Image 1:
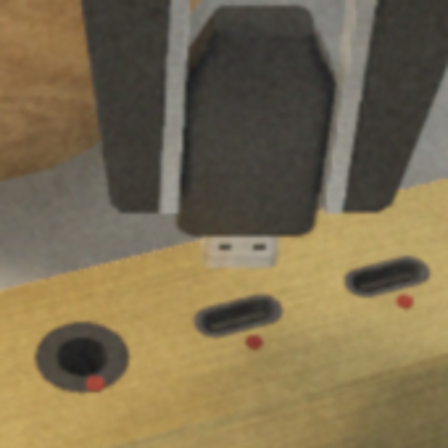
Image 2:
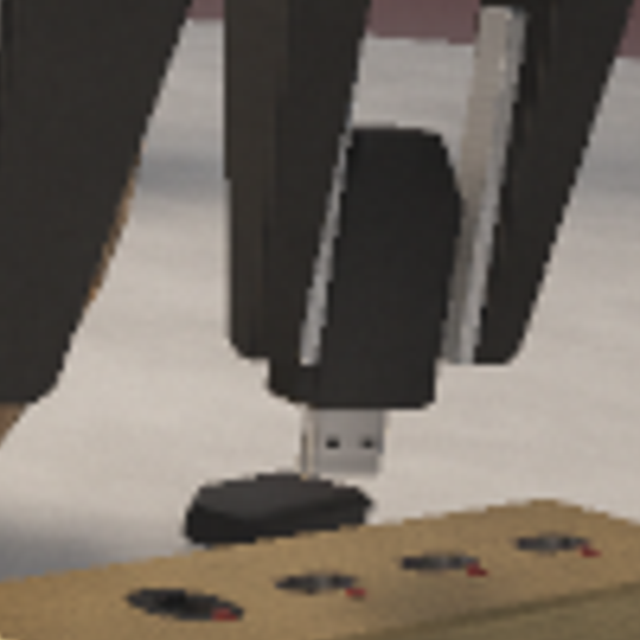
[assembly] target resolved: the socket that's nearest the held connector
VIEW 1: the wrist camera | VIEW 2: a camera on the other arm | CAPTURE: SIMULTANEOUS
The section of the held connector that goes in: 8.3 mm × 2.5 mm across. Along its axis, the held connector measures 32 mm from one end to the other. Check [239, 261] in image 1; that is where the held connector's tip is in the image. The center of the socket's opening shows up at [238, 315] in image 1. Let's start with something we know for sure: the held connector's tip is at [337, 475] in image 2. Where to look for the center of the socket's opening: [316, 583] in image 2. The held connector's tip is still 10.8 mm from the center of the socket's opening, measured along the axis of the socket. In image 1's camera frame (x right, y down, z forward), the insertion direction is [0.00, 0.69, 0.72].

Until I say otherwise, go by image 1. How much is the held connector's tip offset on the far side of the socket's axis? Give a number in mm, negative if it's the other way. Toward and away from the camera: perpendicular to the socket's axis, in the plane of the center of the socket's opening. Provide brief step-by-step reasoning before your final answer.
Image 1: bottom at [239, 261], socket at [238, 315]
Image 2: bottom at [337, 475], socket at [316, 583]
Let g be the gap along the axis, d the offset away from image 1's camera, and s the offset to the right in image 1
s ≈ -0.5 mm
In image 1 it looks 5.9 mm out along the axis: 0.68 g + 0.73 d = 5.9
In image 2 it looks 10.0 mm out along the axis: 0.97 g + 0.21 d + 0.11 s = 10.0
Solving: g = 10.8 mm, d = -2.0 mm
So: -2.0
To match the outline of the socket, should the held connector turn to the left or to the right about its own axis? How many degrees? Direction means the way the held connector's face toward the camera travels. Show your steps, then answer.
Across its bottom, its midline runs from [201, 261] to [277, 261]
Matched to the socket, that would run from [203, 270] to [274, 252]
So it's rolled about 19° to the left
So: right, 19 deg
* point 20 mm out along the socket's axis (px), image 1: [251, 185]
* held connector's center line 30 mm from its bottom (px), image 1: [261, 34]
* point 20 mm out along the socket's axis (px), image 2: [347, 371]
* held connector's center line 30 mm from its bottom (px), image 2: [386, 147]
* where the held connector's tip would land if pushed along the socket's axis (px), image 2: [320, 589]
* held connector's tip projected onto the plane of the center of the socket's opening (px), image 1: [232, 328]
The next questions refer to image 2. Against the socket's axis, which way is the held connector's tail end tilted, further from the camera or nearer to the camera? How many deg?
0 deg
